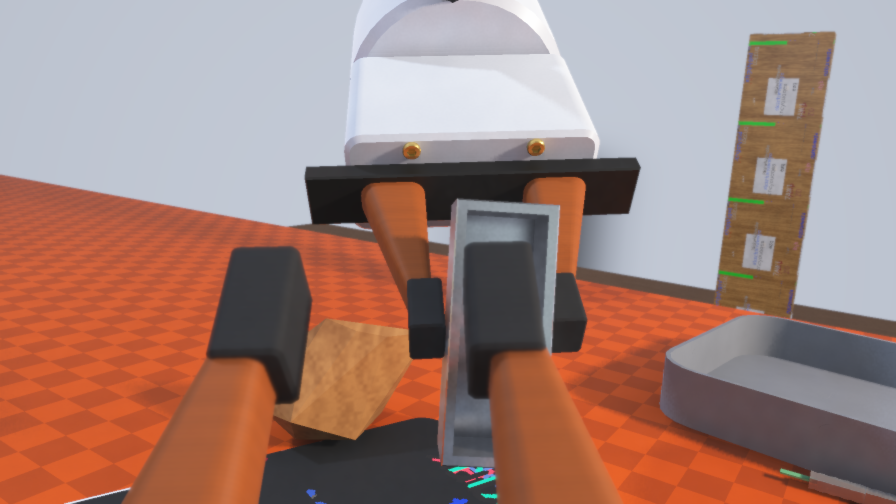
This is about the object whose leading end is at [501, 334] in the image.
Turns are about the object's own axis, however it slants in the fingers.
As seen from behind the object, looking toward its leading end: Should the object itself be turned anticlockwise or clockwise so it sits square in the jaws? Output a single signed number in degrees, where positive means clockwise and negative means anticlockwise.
+6
